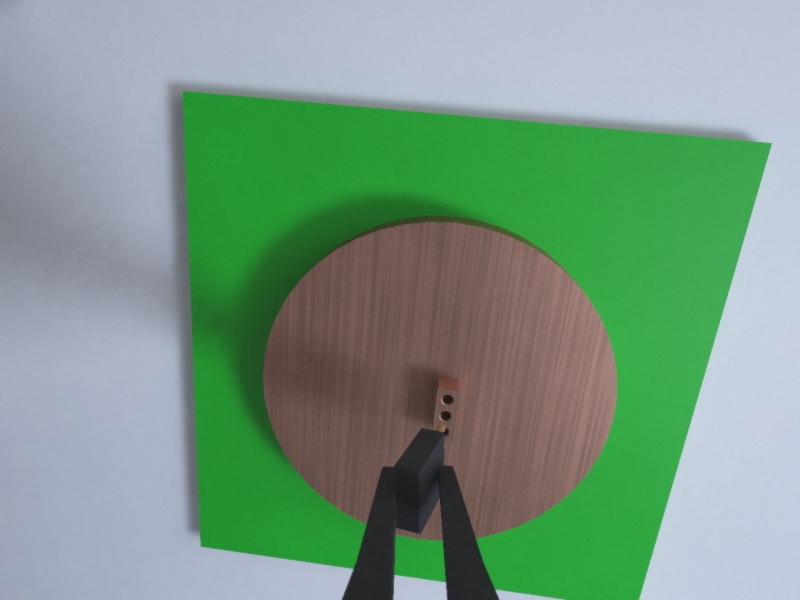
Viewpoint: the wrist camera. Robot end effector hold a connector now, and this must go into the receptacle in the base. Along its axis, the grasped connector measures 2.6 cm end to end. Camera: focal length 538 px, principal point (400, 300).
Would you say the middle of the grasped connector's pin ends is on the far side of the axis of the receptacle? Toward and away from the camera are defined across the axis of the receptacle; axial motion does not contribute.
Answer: Yes
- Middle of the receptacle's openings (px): (445, 416)

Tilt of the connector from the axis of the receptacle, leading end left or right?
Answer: Right

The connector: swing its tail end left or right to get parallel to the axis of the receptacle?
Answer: Right

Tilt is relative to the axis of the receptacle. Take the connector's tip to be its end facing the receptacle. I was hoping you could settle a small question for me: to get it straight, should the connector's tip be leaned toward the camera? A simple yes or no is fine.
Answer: Yes

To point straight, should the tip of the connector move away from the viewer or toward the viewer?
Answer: toward
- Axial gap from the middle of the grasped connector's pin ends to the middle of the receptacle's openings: 7.5 mm
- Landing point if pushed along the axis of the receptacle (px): (442, 429)
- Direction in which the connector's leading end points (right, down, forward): [0.37, -0.25, 0.89]
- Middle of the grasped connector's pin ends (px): (442, 444)
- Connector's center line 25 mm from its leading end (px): (408, 498)
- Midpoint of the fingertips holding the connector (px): (417, 471)

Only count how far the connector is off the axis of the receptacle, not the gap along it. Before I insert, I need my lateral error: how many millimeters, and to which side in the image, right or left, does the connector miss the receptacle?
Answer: 0.7 mm, left

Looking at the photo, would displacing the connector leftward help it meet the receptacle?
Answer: No
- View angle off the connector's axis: 34.4°

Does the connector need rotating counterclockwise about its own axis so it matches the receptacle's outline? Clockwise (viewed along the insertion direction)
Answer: No
